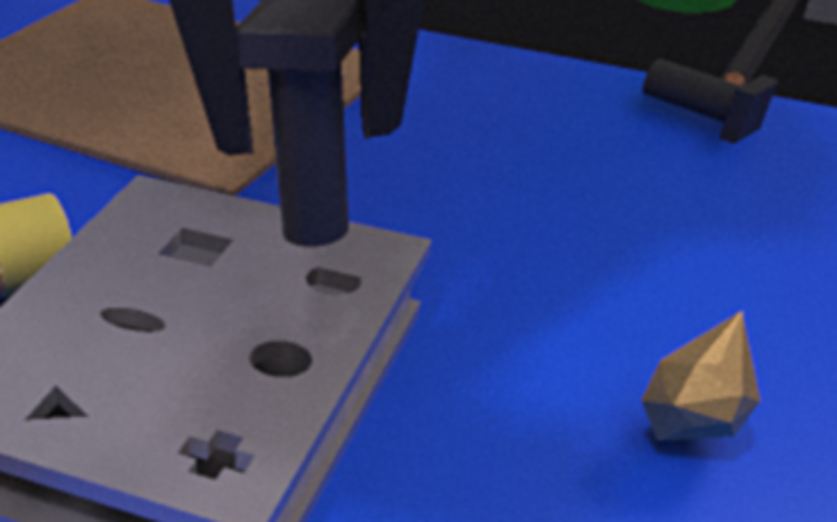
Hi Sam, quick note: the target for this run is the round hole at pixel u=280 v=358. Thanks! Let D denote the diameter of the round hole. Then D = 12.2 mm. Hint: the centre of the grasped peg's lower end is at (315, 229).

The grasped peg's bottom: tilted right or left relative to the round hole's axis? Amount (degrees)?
8.3 degrees right
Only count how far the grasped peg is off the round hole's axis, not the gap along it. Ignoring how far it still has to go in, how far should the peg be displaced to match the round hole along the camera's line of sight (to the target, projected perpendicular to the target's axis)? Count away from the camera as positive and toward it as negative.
+15 mm
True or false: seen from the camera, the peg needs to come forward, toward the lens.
False
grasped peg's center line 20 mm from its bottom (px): (307, 108)
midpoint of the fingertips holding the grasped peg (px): (307, 139)
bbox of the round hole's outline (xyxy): [249, 340, 312, 377]
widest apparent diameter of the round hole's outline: 63 px
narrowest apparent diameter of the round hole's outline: 37 px
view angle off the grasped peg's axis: 60.4 degrees
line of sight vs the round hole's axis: 54.5 degrees
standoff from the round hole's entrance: 37 mm
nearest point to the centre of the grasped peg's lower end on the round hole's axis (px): (293, 182)
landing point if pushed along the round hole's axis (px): (298, 409)
